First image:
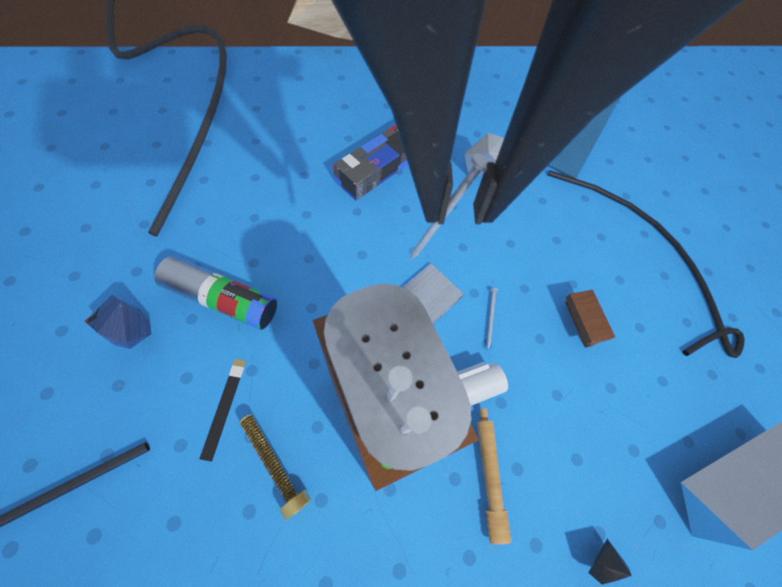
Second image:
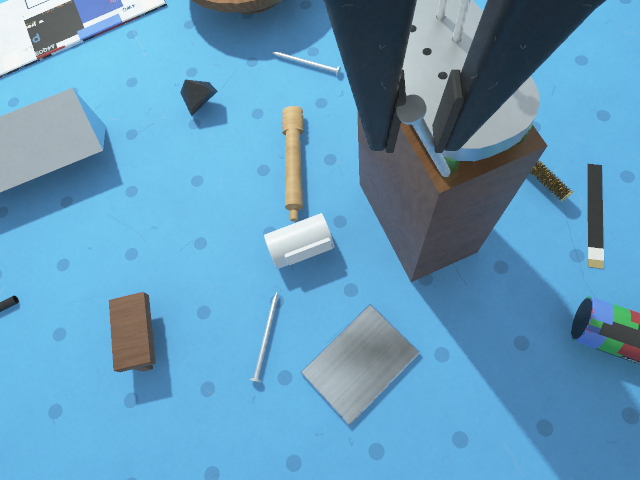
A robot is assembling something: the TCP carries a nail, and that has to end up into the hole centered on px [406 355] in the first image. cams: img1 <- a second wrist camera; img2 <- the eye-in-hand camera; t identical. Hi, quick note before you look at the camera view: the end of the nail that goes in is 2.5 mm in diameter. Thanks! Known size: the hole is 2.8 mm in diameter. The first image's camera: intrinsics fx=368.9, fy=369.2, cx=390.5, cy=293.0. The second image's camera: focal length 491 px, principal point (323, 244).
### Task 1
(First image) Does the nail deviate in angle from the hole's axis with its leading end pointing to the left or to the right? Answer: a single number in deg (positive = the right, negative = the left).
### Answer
-14.6
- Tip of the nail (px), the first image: (410, 259)
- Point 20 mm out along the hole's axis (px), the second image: (454, 22)
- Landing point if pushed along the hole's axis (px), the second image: (446, 179)
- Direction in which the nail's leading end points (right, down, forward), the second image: [0.39, 0.17, 0.91]
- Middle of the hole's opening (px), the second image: (442, 75)
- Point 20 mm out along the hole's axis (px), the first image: (415, 335)

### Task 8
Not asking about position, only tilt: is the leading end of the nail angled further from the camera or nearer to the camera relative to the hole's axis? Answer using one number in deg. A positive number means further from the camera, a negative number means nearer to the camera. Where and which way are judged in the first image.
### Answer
-14.3

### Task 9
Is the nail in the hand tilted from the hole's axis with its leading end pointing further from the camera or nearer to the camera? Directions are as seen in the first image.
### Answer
Nearer
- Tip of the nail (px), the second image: (447, 176)
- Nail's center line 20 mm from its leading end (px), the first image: (438, 220)
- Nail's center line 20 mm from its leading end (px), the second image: (433, 150)
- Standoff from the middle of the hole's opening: 1.5 mm
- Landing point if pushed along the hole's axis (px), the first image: (409, 261)
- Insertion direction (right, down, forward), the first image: [-0.08, 0.41, 0.91]

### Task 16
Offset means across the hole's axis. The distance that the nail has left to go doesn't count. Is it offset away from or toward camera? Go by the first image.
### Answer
Away

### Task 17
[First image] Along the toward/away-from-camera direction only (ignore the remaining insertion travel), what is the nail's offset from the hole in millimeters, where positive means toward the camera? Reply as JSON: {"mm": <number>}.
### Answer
{"mm": -31.9}
